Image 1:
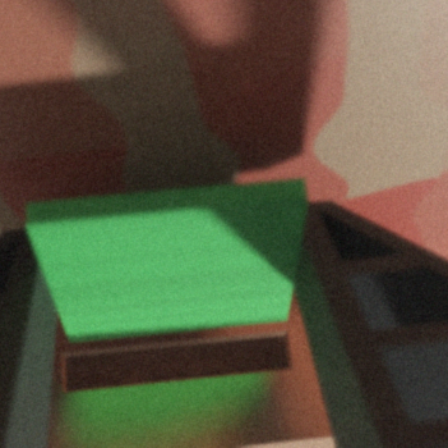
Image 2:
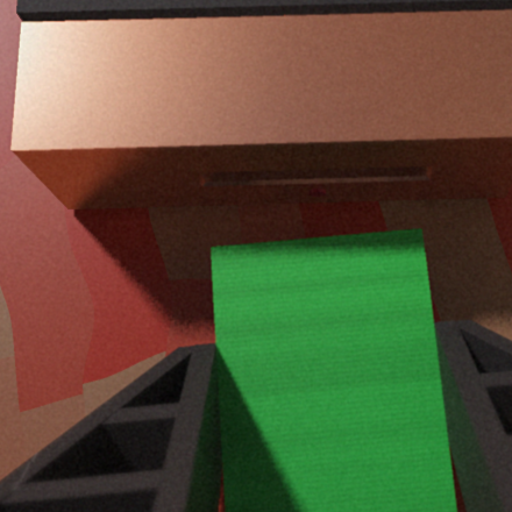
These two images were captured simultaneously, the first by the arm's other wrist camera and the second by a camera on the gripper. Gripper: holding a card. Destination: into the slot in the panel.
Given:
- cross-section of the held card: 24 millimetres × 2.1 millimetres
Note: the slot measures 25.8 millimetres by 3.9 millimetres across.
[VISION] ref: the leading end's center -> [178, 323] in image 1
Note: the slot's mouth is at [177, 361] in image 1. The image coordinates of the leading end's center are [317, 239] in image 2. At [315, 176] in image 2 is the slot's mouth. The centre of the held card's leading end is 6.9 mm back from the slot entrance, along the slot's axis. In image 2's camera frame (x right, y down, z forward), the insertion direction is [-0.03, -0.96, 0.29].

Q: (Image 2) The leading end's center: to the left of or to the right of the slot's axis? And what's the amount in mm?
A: right, 0.1 mm
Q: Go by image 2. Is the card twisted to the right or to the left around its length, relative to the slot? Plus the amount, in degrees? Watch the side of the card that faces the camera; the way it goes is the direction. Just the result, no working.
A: right, 1°
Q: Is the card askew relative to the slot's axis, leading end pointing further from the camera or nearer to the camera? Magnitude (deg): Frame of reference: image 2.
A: further, 1°
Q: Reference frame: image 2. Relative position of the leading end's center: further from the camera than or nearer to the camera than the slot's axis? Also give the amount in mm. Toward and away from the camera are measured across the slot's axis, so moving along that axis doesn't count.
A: further, 2.1 mm
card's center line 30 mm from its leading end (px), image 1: [168, 209]
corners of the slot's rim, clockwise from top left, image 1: [64, 355], [284, 334], [289, 366], [66, 389]
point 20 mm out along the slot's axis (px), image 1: [185, 298]
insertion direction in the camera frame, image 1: [-0.06, 0.52, 0.85]
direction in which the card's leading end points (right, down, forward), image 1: [0.00, 0.51, 0.86]
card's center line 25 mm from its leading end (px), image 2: [336, 462]
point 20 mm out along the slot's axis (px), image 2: [317, 350]
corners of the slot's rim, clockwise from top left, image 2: [199, 173], [429, 167], [426, 179], [205, 185]
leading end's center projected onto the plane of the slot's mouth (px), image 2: [316, 182]
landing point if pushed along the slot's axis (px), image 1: [175, 343]
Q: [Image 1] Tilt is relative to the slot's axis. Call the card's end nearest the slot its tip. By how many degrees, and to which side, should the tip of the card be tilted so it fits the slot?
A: 4° to the left
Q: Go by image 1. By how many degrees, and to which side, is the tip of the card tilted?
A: 4° to the right
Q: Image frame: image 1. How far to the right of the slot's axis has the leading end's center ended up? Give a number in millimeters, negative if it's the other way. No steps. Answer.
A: -0.5
